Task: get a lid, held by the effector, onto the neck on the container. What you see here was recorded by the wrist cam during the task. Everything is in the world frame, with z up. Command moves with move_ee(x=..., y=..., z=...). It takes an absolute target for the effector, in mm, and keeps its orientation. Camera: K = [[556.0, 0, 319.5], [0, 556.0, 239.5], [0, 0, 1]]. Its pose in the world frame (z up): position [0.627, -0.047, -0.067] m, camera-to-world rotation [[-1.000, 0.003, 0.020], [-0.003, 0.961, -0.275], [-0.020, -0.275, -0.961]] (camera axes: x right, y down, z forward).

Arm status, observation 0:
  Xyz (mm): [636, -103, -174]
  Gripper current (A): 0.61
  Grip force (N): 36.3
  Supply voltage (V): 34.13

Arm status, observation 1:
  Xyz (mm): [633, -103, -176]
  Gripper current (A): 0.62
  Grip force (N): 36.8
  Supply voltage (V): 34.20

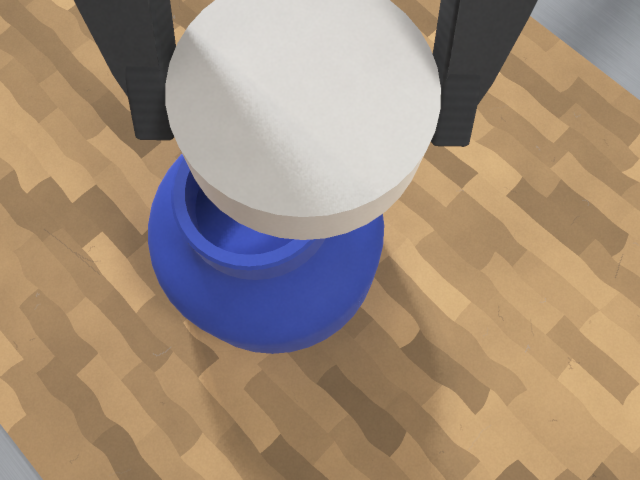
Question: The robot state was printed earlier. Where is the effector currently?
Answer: [633, -103, -176]
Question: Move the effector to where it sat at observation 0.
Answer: move_ee(x=636, y=-103, z=-174)
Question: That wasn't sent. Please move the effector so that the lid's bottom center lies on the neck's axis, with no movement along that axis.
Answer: move_ee(x=650, y=-105, z=-176)
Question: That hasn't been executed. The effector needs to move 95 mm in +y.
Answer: move_ee(x=633, y=-8, z=-176)
